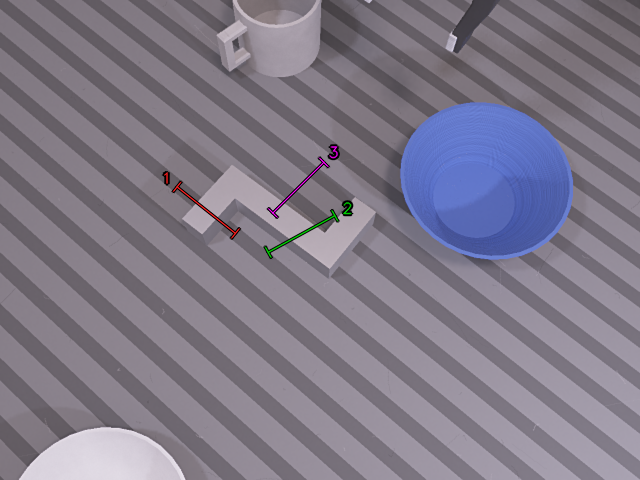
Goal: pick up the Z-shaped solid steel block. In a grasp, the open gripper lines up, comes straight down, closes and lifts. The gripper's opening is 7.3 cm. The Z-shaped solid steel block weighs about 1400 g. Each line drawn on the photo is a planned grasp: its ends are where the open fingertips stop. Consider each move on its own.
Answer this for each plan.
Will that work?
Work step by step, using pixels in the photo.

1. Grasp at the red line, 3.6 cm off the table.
Open fingertips: (177, 186) and (235, 233)
Way in: clear.
Between the pads: nothing. They close 0.4 cm short of it.
Answer: No.

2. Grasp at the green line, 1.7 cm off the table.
Open fingertips: (268, 252) and (334, 215)
Way in: a finger hits the Z-shaped solid steel block at (341, 218).
Answer: No.
